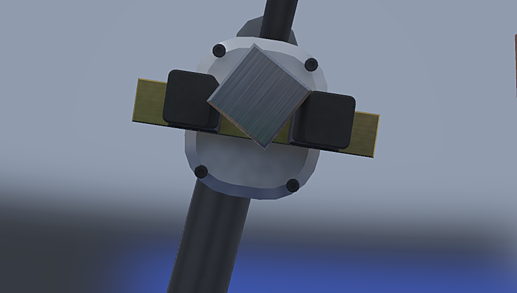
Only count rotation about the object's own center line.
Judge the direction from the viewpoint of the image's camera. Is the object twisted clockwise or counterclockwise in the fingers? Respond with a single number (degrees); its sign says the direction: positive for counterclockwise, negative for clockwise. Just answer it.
-30.6
